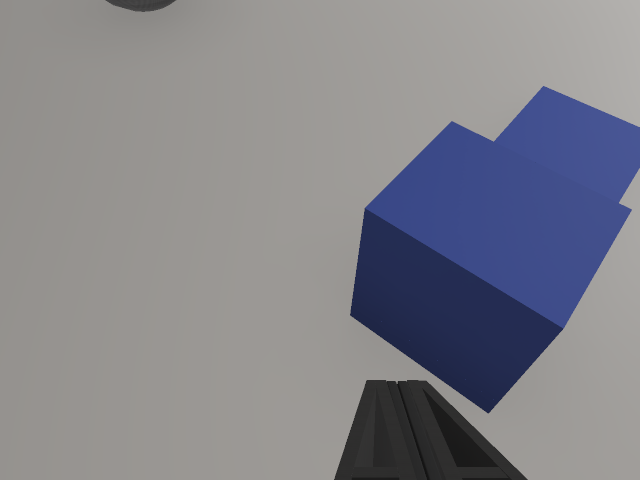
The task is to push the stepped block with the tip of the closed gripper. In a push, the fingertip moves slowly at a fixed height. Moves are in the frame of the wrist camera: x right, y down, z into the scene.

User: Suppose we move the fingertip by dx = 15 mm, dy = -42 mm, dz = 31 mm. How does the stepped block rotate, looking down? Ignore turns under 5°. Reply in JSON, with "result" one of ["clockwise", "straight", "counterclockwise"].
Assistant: {"result": "clockwise"}
